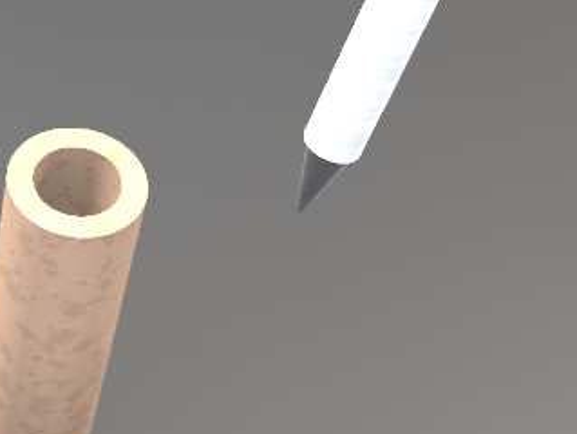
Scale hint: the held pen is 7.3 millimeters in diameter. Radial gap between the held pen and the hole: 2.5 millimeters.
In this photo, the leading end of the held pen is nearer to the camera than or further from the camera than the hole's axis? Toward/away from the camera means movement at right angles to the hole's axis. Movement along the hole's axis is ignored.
Nearer
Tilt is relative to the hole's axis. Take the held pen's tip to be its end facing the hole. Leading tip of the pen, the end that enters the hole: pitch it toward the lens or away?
Away
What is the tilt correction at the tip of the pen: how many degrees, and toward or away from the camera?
8.8° away from the camera
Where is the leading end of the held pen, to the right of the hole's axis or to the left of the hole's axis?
Right
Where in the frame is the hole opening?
(77, 181)
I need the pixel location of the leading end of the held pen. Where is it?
(299, 210)
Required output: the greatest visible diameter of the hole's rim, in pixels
90 px
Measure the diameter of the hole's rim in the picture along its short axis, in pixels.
68 px
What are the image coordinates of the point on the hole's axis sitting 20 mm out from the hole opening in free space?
(95, 80)
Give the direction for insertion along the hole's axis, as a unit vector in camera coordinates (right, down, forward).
[-0.08, 0.66, 0.75]
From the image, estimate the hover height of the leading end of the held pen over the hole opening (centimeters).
1.07 cm
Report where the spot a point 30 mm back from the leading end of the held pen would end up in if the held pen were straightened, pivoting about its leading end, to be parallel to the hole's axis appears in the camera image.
(359, 45)
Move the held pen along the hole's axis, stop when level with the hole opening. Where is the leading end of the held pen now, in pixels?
(281, 261)
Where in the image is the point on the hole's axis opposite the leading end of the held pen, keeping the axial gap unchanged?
(87, 129)
